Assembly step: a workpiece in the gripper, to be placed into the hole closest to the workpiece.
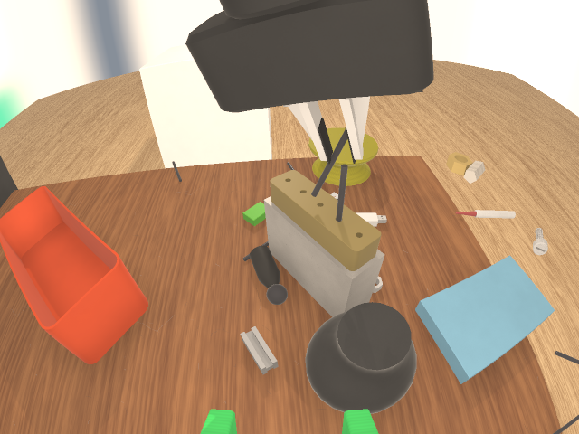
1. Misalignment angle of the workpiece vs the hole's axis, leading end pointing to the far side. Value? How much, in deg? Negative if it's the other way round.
+4.5
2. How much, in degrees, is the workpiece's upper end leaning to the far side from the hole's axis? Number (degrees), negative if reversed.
-4.5
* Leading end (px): (313, 194)
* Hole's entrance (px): (320, 204)
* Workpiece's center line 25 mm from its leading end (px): (326, 172)
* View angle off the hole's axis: 49.9°
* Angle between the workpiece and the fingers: 35.9°
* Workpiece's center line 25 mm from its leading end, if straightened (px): (314, 168)
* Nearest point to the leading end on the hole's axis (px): (320, 195)
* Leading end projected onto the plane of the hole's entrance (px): (313, 204)
